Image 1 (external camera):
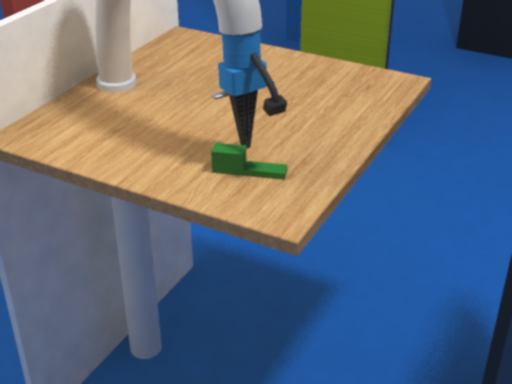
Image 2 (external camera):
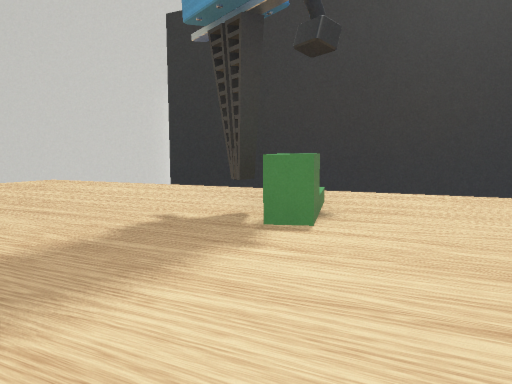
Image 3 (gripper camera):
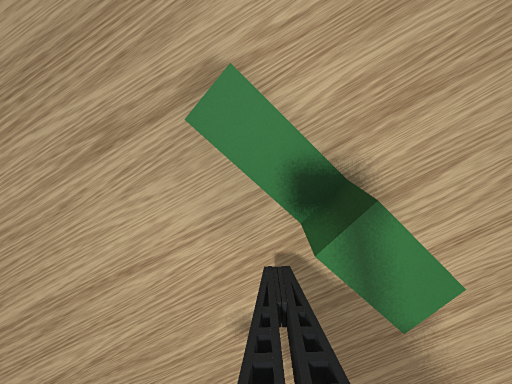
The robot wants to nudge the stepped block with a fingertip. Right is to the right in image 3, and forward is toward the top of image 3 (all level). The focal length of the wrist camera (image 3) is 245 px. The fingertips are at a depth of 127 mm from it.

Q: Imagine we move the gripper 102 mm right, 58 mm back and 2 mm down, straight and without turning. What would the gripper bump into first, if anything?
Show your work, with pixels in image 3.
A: Path of the gripper's tip: (276, 277) to (444, 358)
Height above the table: 27 mm to 25 mm
Nothing is in the way.
Answer: Nothing

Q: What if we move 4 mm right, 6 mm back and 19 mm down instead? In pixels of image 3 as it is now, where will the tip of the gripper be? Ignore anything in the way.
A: (281, 266)

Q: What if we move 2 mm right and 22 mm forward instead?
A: (282, 238)

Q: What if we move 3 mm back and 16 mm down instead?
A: (274, 263)

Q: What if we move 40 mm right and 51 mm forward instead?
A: (366, 182)
